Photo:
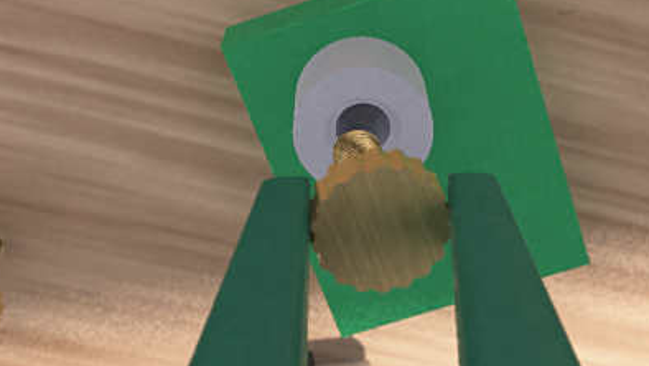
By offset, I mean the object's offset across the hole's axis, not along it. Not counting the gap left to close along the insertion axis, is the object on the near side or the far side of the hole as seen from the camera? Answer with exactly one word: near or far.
near
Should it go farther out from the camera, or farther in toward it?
Farther out from the camera, 1 mm.
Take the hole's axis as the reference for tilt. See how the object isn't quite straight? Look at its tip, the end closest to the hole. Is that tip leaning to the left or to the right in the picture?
Left
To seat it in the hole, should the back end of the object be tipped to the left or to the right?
left
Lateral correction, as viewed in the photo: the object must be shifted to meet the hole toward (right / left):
Right
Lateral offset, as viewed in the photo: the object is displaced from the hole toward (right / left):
Left
